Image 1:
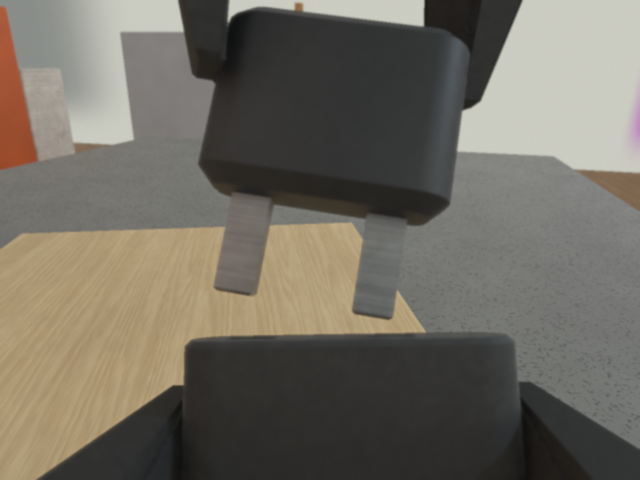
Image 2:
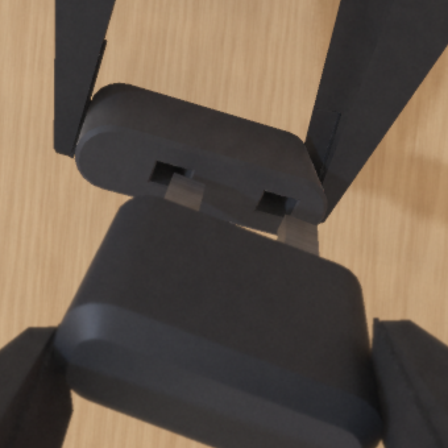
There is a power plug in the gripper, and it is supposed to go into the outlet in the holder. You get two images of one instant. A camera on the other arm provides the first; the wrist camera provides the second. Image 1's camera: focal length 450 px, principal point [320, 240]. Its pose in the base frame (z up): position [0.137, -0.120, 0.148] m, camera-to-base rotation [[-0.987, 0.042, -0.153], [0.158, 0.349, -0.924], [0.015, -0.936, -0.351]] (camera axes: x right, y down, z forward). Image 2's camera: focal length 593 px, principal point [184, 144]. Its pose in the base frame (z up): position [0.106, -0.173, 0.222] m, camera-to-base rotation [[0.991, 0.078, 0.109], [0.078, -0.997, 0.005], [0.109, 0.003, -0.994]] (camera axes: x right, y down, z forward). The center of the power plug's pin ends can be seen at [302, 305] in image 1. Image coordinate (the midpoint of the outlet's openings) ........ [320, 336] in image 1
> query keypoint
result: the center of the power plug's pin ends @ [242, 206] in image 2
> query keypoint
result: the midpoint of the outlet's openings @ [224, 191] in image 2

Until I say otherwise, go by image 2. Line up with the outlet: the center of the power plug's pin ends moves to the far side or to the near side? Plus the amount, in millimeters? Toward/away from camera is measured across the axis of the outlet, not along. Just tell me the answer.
Near side, 1 mm
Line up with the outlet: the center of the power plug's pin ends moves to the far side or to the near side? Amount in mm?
Near side, 1 mm
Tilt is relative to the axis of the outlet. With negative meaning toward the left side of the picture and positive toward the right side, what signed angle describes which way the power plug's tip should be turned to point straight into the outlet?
-10°
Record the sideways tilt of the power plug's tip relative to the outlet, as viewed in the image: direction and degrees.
Right, 10°
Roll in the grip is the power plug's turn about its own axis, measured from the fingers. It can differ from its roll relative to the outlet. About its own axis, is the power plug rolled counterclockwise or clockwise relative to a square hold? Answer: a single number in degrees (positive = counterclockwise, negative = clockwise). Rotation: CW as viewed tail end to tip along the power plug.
-21
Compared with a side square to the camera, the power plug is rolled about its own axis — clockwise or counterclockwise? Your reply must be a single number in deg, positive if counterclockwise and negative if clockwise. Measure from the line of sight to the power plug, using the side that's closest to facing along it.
-13
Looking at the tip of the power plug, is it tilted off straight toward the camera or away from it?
Away
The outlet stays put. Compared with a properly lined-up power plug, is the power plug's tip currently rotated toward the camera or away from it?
The tip is rotated 4° away from the camera.
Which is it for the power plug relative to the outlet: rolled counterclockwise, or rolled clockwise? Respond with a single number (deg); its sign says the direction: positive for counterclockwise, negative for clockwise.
0
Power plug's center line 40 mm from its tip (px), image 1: [342, 72]
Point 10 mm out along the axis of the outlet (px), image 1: [319, 273]
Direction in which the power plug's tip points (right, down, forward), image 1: [-0.17, 0.98, -0.14]
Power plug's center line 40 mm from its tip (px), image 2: [217, 370]
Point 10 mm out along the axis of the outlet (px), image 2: [229, 222]
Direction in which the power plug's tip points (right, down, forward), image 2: [0.17, -0.43, 0.89]
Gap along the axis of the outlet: 5 mm
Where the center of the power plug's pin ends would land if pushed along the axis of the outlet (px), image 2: [239, 191]
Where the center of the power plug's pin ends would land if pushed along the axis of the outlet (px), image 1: [302, 337]
